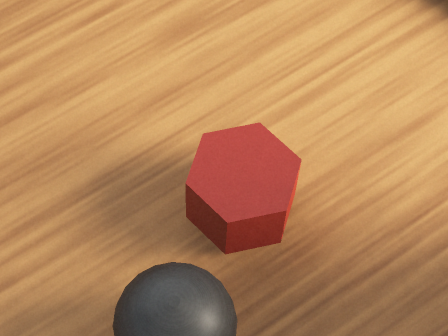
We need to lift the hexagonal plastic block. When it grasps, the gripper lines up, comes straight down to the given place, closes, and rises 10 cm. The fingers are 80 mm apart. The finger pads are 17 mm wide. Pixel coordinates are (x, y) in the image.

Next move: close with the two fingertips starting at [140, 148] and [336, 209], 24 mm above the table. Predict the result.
It's held firmly, and lifts cleanly.
